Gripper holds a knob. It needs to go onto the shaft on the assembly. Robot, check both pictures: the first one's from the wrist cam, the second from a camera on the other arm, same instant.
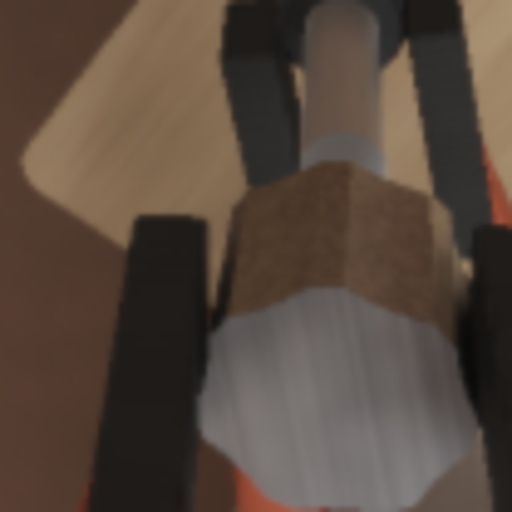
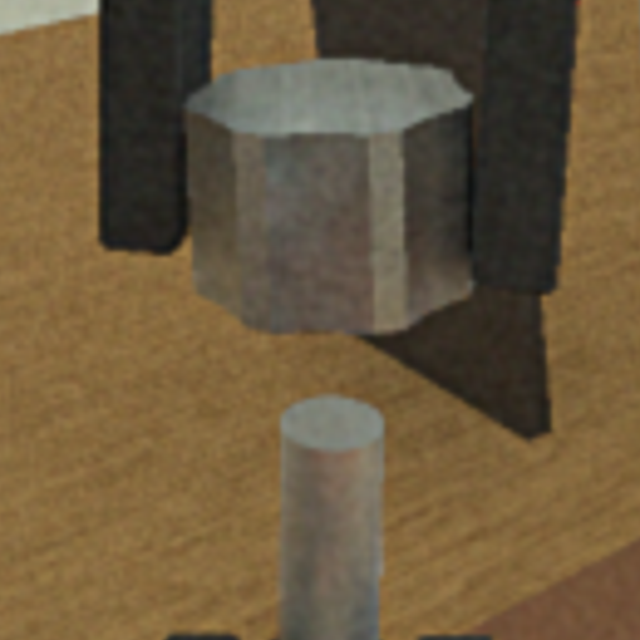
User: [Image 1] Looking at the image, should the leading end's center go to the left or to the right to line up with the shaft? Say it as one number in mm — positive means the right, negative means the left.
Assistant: 0.1
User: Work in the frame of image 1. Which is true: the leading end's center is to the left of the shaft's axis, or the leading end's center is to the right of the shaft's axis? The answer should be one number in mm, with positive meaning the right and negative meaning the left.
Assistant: -0.1
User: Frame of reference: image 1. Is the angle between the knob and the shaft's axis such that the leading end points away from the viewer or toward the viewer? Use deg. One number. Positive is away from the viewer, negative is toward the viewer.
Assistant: 0.7
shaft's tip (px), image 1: (342, 169)
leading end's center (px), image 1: (343, 265)
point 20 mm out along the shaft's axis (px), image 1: (344, 331)
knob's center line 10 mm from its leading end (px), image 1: (337, 355)
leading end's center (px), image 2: (334, 277)
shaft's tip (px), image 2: (332, 422)
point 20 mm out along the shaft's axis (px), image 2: (336, 186)
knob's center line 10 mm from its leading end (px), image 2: (329, 155)
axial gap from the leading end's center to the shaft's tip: 12.5 mm
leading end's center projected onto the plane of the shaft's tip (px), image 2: (331, 423)
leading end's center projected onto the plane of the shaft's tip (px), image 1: (342, 169)
